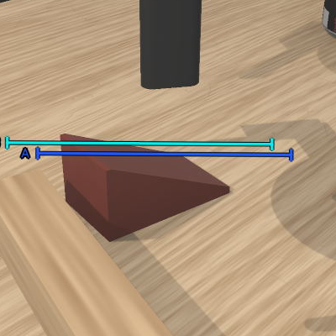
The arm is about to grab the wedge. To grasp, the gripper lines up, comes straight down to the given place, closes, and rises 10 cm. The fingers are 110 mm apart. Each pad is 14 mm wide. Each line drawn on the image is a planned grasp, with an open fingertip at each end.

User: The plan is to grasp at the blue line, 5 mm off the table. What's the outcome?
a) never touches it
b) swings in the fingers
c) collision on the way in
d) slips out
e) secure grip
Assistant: d
